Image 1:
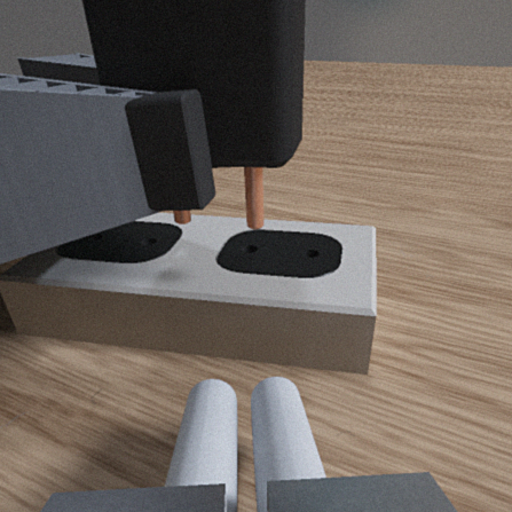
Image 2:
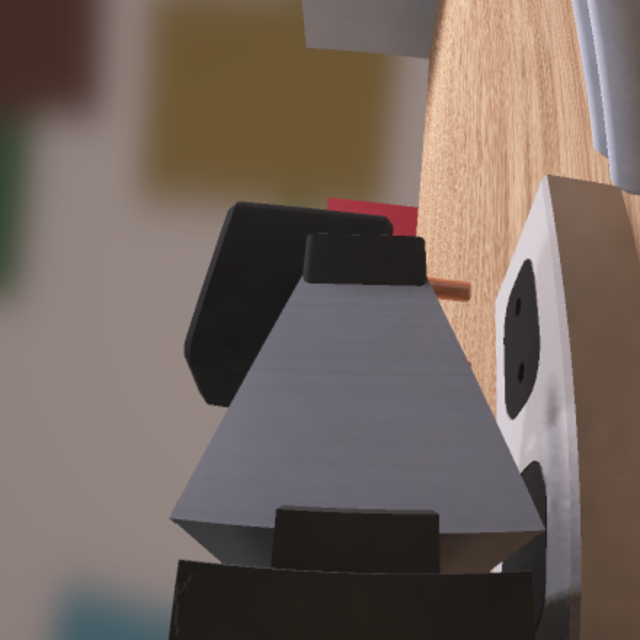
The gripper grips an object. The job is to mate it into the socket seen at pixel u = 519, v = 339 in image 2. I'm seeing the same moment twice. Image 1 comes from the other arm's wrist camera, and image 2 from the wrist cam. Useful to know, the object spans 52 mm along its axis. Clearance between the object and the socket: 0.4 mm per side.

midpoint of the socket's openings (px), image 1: (280, 251)
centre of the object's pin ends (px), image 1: (218, 224)
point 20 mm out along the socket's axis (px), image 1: (279, 187)
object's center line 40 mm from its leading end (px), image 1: (202, 39)
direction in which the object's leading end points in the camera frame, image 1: [0.01, 0.82, 0.57]
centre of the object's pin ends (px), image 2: (470, 330)
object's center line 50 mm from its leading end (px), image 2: (225, 301)
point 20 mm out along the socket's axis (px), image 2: (439, 330)
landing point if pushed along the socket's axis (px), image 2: (547, 338)
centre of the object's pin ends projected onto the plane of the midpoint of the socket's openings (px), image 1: (223, 280)
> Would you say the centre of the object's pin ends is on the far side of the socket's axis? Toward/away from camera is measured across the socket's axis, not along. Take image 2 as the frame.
no
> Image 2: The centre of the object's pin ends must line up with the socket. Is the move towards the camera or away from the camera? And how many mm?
away, 23.3 mm
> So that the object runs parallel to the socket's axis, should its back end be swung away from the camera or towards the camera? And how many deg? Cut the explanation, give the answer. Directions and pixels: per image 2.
0.0 degrees
